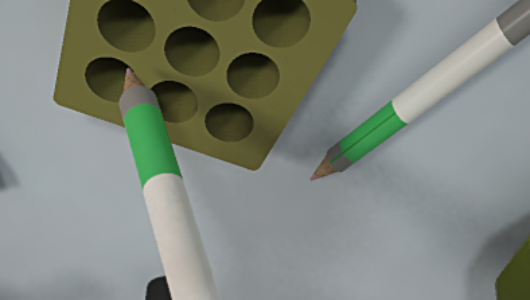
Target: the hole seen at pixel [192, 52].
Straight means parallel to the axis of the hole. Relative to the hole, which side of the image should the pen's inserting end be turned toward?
Right
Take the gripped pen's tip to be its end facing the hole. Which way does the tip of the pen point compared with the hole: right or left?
Left
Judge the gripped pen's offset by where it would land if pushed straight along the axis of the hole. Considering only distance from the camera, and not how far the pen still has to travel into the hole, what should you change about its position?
Move it closer to the camera
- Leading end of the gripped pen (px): (128, 69)
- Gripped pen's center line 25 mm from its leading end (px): (146, 128)
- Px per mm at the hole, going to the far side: 3.0
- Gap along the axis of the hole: 8.3 mm
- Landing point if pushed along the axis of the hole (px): (132, 51)
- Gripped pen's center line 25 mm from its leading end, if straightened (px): (116, 129)
